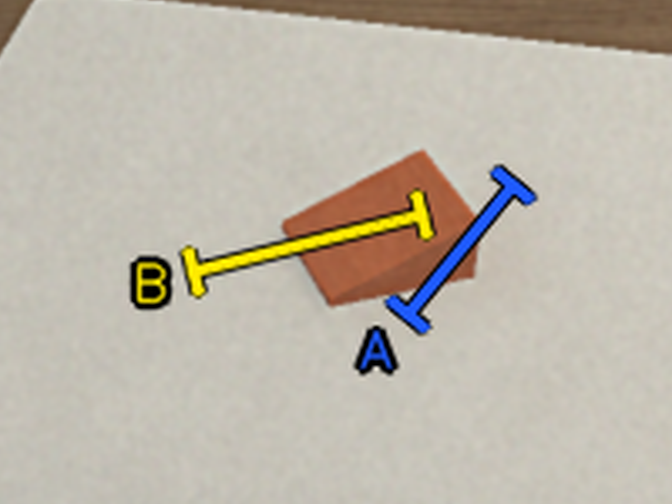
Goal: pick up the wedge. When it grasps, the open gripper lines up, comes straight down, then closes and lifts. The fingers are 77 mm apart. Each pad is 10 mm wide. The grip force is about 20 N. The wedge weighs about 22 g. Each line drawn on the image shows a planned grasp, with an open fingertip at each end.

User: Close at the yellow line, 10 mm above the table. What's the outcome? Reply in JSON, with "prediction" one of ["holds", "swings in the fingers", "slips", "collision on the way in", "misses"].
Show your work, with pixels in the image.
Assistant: Open fingertips: [193, 271] and [421, 215]
Way in: a finger hits the wedge at [441, 172].
Answer: {"prediction": "collision on the way in"}
